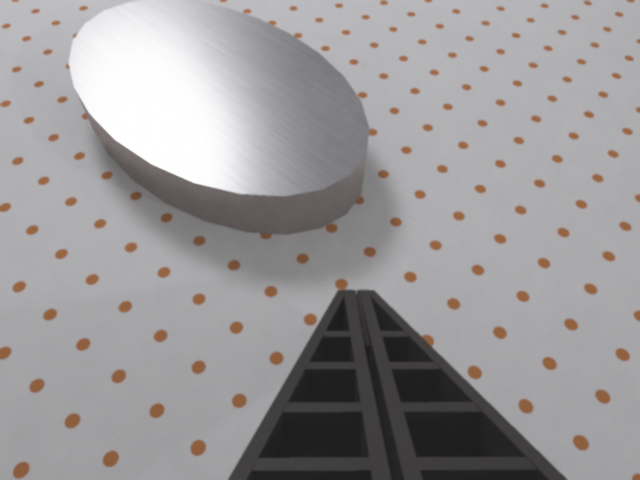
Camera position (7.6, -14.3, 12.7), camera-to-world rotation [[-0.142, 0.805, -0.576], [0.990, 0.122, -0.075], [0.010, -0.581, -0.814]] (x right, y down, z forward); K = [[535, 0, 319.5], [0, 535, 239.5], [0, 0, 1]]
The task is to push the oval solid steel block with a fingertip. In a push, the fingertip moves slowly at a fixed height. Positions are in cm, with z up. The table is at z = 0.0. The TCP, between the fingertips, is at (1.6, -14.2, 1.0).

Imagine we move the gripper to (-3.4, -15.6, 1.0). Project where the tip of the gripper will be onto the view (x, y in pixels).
(326, 164)

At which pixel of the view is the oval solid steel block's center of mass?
(215, 103)

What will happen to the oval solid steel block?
It slides, and turns counterclockwise by about 10° (seen from above).
